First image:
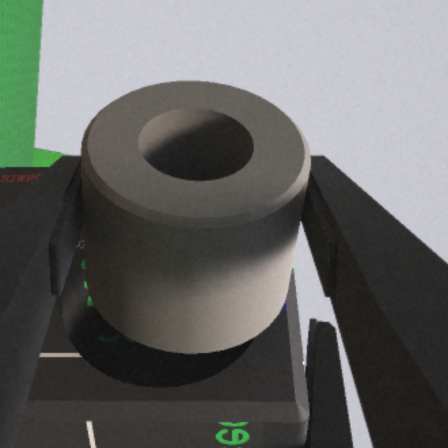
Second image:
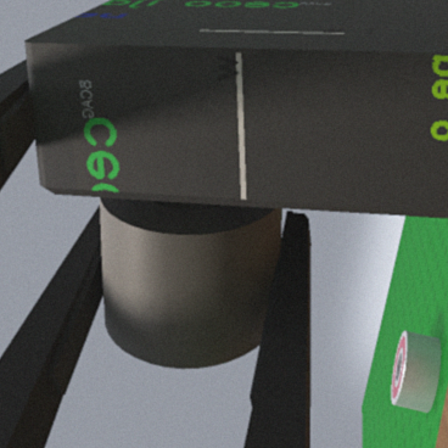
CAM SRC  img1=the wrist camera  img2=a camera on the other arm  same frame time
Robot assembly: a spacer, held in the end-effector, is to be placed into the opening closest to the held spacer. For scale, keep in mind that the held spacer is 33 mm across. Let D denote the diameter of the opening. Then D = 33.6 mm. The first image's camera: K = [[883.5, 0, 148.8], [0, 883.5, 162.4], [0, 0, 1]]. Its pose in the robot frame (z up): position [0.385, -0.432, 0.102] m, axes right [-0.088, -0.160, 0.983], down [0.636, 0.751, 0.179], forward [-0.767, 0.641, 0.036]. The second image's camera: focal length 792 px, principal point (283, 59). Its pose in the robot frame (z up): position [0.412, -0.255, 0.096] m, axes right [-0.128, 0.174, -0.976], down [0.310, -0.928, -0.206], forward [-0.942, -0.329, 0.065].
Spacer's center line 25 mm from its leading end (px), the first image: (195, 153)
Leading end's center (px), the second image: (192, 187)
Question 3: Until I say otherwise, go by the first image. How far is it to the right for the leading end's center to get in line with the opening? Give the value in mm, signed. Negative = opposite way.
-4.3
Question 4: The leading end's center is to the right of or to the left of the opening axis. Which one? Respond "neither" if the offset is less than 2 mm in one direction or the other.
Right
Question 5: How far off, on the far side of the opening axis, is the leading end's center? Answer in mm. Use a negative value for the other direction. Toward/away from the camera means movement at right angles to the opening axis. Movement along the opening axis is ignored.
0.6
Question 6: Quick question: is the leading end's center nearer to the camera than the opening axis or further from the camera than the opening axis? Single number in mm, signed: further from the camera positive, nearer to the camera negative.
0.6
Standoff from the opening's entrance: 6.6 mm
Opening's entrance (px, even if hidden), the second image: (212, 156)
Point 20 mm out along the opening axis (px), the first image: (157, 218)
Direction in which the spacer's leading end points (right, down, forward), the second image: [0.04, -0.95, -0.31]
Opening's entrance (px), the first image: (162, 301)
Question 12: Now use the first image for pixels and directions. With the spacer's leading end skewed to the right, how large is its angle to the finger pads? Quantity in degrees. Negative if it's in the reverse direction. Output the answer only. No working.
-3
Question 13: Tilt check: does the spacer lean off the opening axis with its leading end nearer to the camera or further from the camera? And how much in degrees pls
Nearer, 2°
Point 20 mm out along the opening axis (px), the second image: (217, 258)
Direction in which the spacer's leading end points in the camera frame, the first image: [-0.02, 0.76, 0.65]
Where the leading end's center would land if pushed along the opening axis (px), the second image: (190, 153)
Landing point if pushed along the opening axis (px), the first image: (187, 297)
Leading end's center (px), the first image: (186, 271)
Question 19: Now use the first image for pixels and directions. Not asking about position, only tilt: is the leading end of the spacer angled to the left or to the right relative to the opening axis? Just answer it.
Left
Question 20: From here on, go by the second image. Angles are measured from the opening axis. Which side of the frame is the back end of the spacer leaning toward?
Left
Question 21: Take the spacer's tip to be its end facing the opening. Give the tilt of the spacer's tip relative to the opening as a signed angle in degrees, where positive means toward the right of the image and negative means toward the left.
+3°
